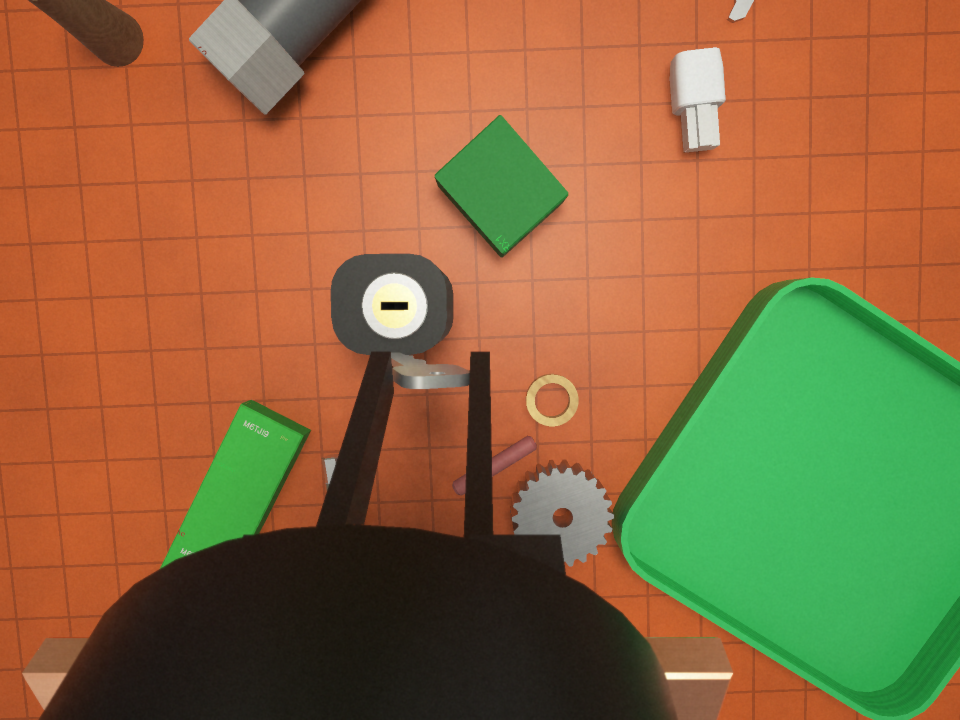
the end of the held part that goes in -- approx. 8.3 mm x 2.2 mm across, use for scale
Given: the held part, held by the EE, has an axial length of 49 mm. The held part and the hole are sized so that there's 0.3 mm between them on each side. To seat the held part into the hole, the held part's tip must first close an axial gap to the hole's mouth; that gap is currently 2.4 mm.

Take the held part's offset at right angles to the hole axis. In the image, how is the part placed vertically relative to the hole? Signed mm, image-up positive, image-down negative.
-15.8 mm
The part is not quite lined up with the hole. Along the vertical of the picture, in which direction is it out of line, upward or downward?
Downward
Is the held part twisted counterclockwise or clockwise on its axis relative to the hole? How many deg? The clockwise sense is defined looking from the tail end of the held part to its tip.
Clockwise, 0.5 degrees
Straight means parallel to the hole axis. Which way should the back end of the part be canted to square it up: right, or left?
It should be canted left.
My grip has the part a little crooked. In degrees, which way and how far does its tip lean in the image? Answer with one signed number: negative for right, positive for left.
21.2°
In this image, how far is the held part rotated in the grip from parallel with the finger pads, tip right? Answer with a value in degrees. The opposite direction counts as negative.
-21.2
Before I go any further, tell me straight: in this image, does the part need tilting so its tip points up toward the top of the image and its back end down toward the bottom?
No
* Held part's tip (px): (395, 355)
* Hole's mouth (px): (394, 305)
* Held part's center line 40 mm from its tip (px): (430, 375)
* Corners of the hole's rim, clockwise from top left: (380, 301), (408, 301), (408, 310), (380, 310)
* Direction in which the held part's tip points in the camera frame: [-0.36, -0.15, 0.92]
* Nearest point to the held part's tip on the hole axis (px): (393, 305)
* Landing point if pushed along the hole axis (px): (396, 355)
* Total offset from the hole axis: 0.0158 m
